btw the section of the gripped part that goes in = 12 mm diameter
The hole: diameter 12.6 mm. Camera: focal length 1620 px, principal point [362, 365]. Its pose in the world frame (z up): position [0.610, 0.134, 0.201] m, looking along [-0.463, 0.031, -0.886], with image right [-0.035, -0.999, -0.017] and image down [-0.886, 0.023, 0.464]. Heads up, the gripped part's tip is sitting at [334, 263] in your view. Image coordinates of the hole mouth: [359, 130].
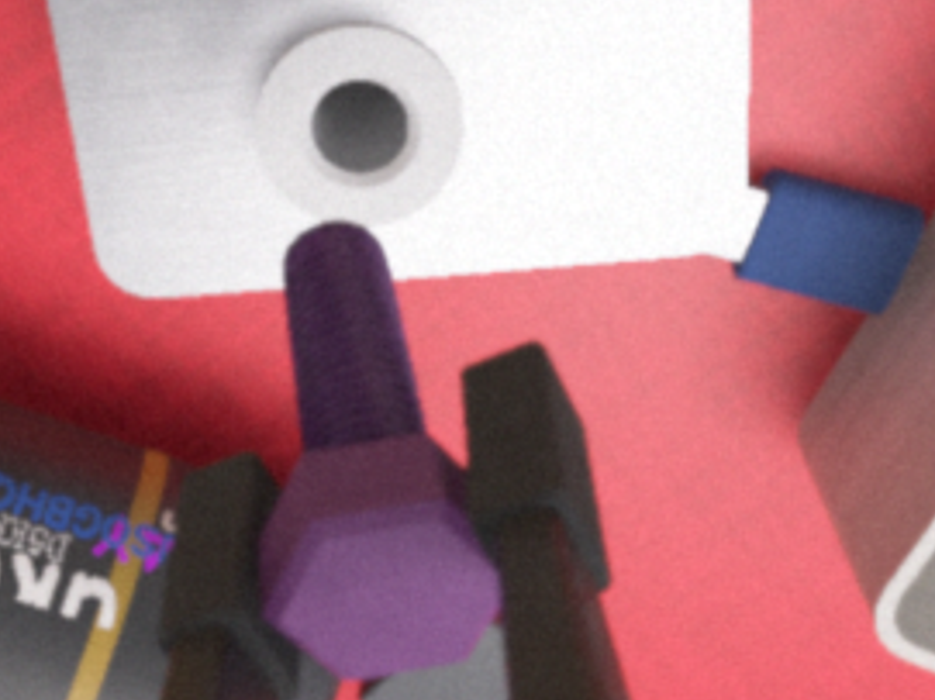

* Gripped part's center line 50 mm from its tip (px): [390, 586]
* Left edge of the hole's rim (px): [309, 127]
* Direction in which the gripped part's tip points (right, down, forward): [-0.11, -0.58, 0.80]
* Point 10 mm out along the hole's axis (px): [358, 158]
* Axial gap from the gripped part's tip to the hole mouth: 34 mm
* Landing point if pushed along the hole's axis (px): [343, 153]
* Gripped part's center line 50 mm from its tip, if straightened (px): [314, 518]
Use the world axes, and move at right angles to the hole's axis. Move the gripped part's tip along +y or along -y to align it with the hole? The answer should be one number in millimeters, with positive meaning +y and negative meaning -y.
-2
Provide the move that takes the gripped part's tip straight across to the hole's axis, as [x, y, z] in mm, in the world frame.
[2.9, -2.2, 0.0]
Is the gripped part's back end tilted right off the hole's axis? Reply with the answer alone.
Yes
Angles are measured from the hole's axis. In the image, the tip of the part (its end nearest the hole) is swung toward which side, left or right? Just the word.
left
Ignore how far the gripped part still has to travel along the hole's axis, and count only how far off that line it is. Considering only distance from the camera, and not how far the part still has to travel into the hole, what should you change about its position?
Move it closer to the camera
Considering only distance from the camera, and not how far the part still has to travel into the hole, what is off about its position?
It is too far from the camera
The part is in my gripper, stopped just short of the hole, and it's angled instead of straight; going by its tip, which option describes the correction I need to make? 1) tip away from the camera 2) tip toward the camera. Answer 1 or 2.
1
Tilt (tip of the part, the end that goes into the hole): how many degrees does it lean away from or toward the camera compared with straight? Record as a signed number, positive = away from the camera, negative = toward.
-7.9°
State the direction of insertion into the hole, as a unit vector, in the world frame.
[0.00, 0.00, -1.00]
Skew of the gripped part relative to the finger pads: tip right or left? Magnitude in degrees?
Left, 4.9°
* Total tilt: 11.0°
